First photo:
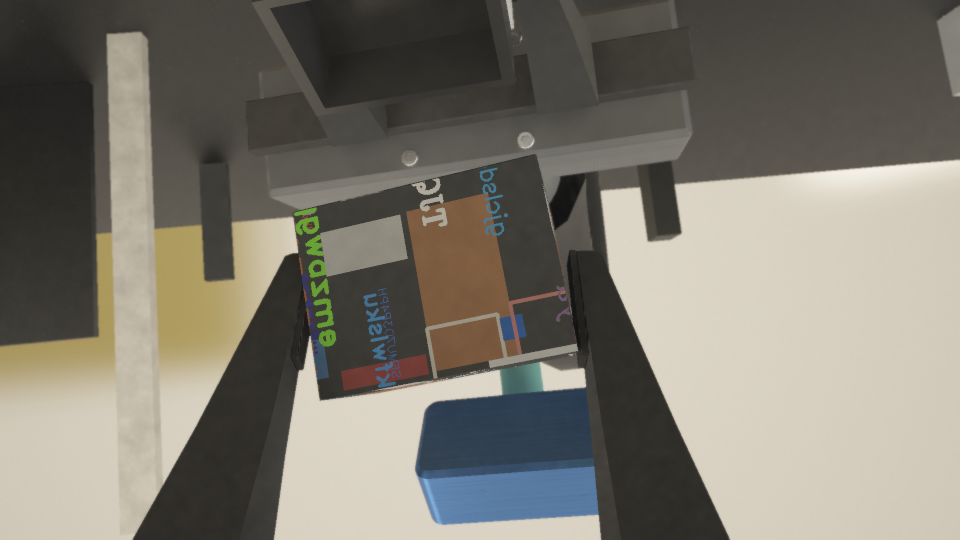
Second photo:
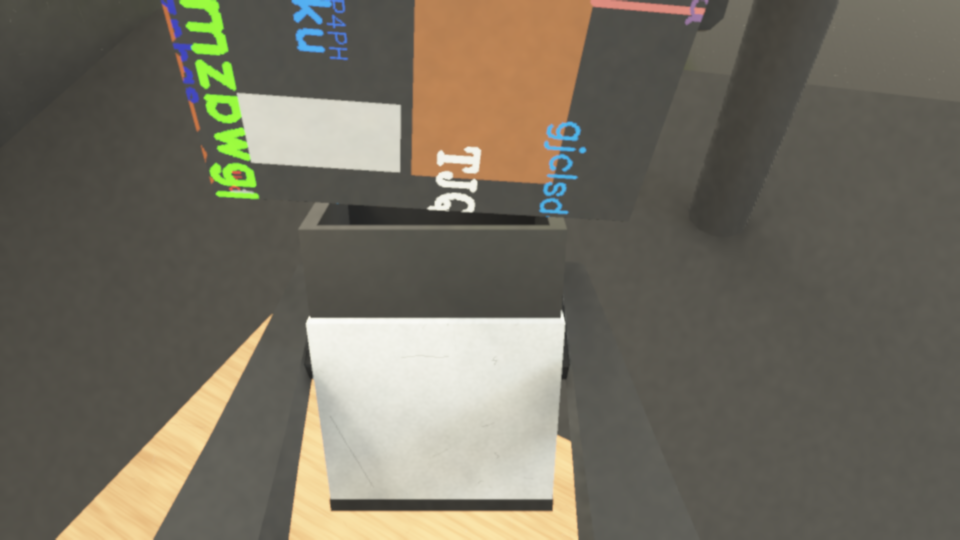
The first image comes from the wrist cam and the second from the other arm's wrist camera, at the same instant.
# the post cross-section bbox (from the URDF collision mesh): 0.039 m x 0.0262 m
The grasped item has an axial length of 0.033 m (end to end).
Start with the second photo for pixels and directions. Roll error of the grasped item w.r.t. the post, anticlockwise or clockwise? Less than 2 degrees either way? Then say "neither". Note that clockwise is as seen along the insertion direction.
neither
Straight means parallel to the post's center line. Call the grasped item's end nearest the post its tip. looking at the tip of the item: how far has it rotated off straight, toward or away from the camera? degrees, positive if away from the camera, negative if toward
+21.3°
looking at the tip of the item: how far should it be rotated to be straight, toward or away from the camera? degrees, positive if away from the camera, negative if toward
-21.3°
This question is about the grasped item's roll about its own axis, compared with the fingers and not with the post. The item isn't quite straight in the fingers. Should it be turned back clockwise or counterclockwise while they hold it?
It should be turned back clockwise, 9.7 degrees.
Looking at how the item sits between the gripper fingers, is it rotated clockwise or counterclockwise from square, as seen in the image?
Counterclockwise
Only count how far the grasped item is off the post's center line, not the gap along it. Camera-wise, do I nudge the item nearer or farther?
farther
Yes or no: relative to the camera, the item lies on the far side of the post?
No
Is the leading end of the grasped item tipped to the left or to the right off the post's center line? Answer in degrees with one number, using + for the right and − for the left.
-3.8
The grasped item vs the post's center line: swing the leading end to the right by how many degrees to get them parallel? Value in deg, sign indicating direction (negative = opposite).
+3.8
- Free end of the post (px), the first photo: [393, 46]
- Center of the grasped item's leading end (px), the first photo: [432, 204]
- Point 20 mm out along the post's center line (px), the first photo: [389, 134]
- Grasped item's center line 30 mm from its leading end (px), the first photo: [460, 361]
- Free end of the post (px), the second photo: [437, 198]
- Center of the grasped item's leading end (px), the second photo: [431, 126]
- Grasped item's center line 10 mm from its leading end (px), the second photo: [435, 48]
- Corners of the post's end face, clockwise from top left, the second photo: [333, 173], [549, 173], [567, 229], [298, 229]
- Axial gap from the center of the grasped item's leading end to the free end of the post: 17 mm
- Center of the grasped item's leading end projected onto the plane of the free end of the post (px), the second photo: [436, 258]
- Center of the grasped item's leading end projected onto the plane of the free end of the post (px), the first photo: [432, 134]
